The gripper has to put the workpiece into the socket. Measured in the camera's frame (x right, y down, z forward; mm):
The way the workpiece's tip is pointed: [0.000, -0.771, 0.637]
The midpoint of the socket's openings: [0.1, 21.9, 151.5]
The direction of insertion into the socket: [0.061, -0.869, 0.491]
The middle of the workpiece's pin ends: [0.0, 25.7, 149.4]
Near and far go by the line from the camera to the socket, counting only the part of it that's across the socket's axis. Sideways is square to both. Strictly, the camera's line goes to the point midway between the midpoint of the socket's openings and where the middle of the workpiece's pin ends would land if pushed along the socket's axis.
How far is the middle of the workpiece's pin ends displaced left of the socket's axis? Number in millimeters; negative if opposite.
-0.2

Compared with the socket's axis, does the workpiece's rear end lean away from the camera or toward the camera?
toward

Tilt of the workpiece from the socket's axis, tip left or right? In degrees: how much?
left, 3°
